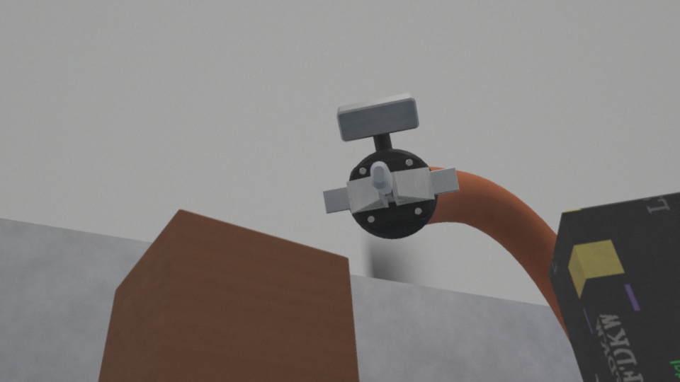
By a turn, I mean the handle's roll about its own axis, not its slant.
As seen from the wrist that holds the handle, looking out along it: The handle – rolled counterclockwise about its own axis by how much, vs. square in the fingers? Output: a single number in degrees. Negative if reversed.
+7

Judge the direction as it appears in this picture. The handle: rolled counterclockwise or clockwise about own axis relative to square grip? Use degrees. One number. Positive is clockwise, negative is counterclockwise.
+7

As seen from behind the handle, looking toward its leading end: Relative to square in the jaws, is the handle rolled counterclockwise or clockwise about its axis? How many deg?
Counterclockwise, 7°

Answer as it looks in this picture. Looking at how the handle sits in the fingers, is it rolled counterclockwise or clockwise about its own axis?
Clockwise
